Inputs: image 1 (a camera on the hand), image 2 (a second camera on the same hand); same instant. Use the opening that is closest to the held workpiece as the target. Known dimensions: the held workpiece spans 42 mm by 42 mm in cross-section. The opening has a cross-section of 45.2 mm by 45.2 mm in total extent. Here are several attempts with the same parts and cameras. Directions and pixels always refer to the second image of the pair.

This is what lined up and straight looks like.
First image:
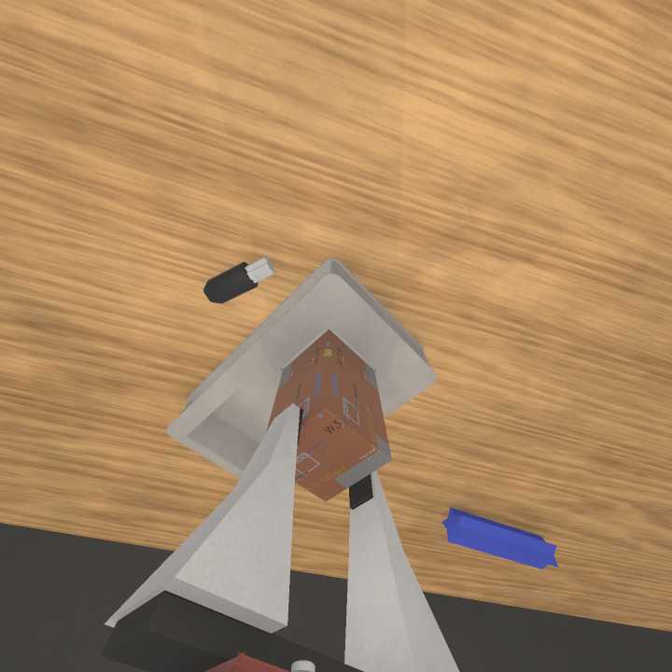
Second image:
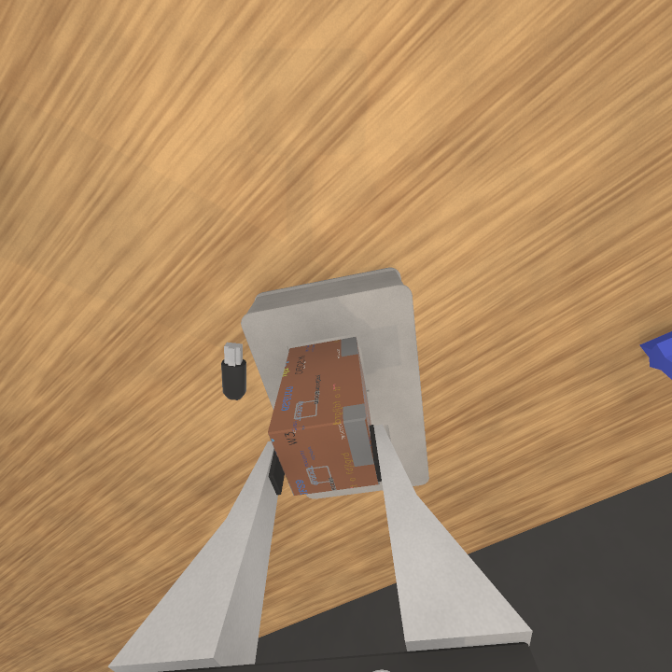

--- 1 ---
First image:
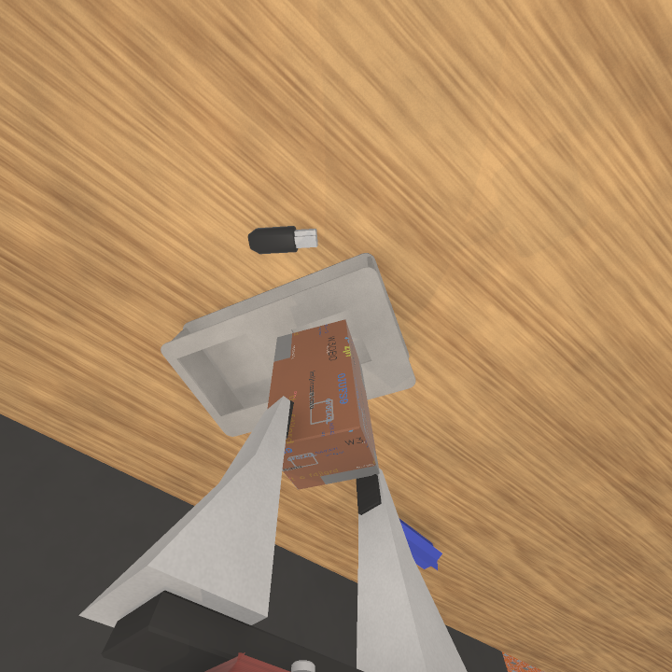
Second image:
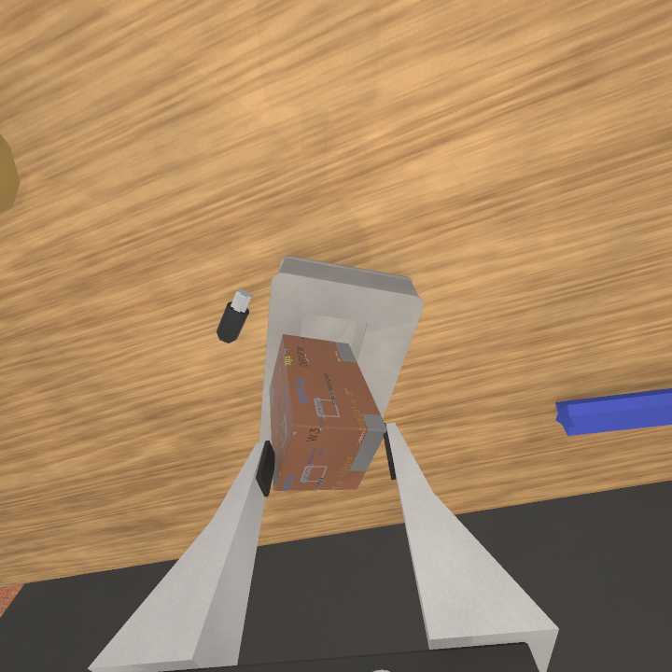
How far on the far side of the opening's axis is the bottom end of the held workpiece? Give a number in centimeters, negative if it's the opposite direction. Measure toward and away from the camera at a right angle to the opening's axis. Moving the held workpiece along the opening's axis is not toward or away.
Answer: -0.18

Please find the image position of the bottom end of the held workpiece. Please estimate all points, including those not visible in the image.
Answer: (308, 366)

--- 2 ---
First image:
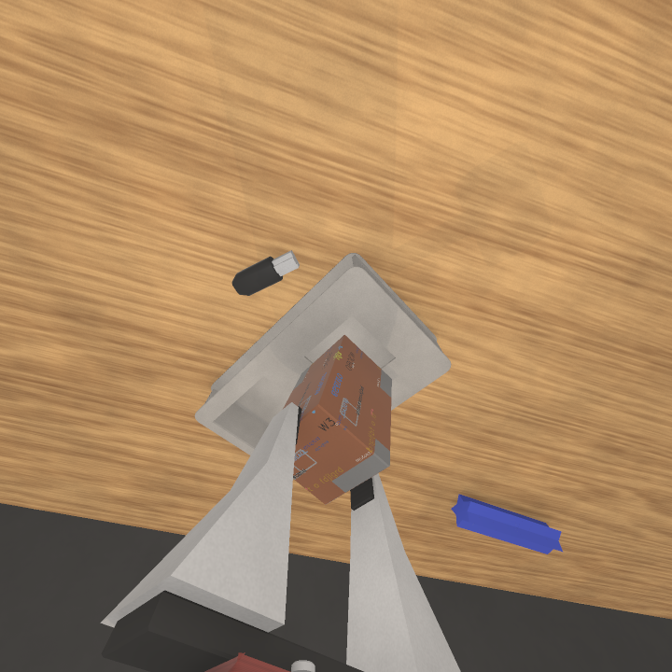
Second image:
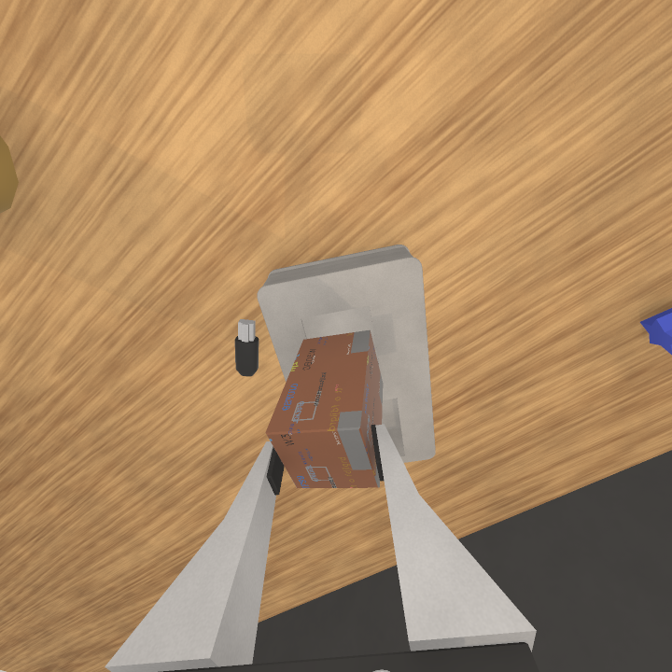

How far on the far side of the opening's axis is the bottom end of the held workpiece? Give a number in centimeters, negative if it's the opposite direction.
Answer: 0.49

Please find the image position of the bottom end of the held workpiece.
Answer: (344, 361)

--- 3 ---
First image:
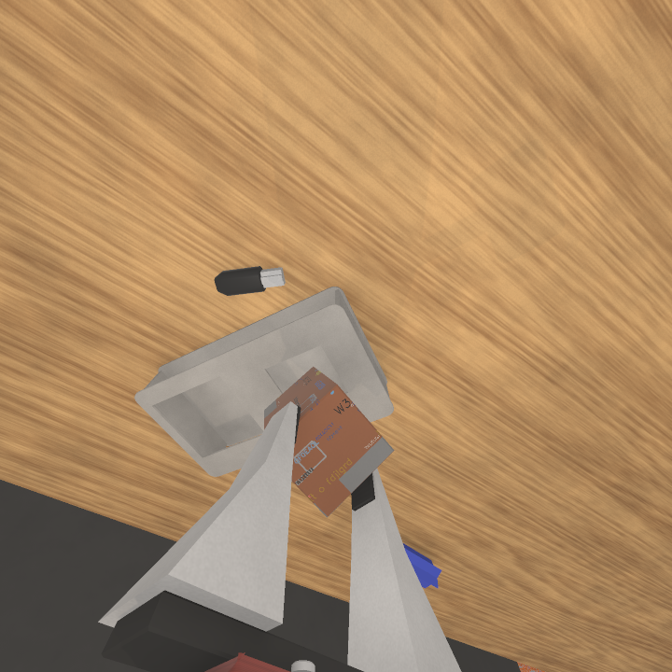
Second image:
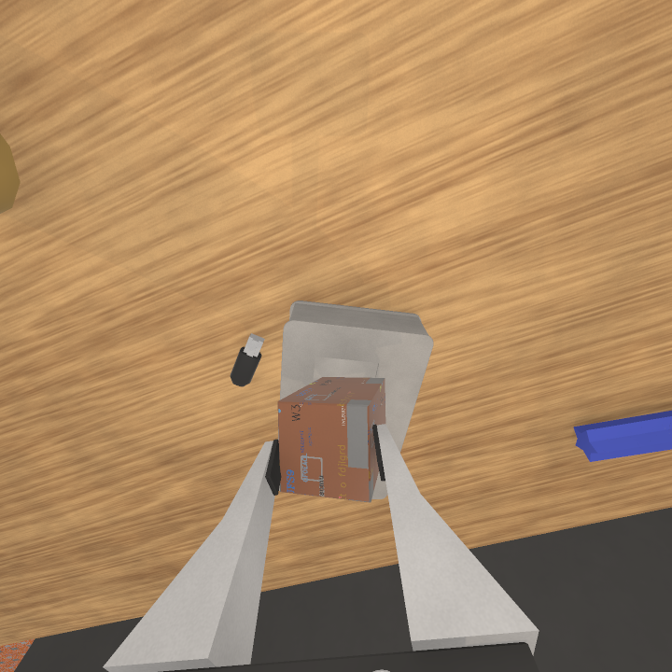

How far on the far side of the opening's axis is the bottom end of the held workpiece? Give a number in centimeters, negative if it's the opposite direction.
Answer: 0.05

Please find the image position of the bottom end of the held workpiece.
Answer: (353, 408)

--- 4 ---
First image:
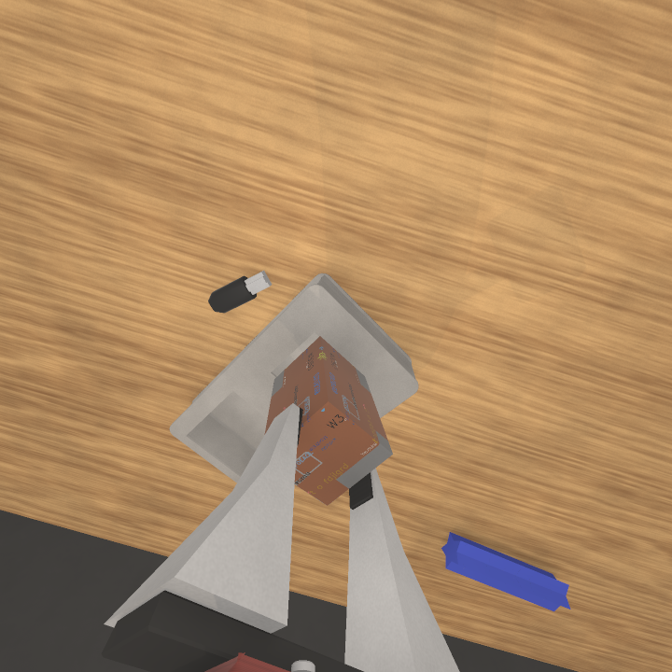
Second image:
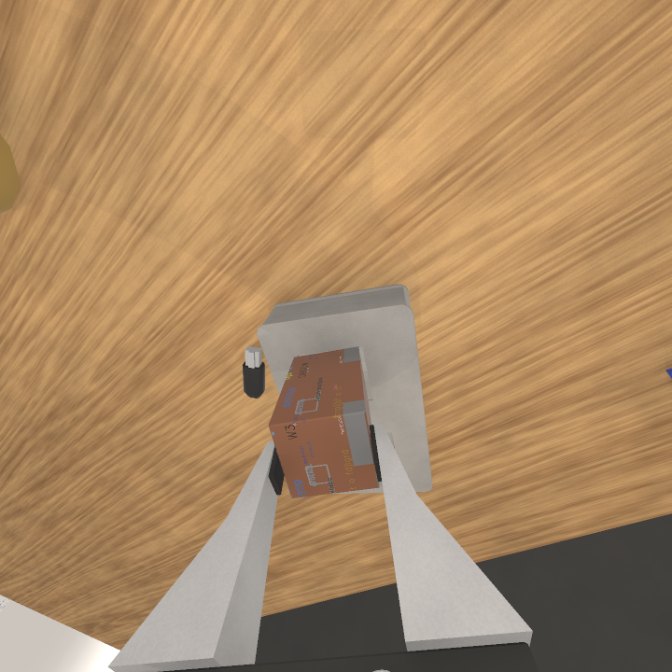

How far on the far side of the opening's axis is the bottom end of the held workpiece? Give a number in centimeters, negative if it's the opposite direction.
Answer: -0.62

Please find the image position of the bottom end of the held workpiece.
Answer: (332, 380)

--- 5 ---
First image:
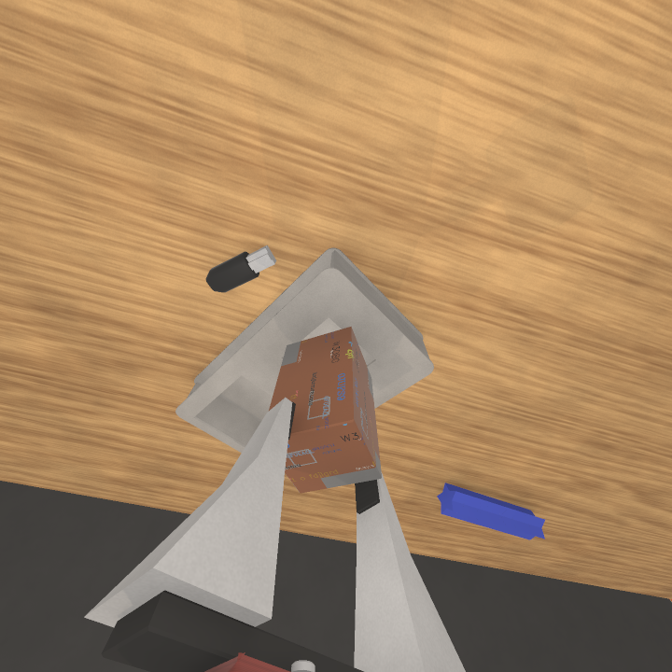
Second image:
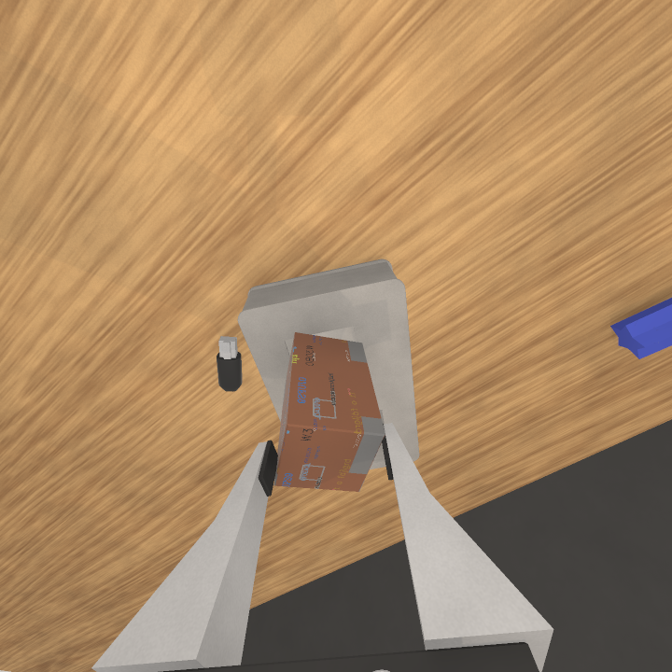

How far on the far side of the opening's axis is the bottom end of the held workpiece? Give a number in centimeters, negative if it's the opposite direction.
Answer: -0.38

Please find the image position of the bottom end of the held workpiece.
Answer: (322, 364)
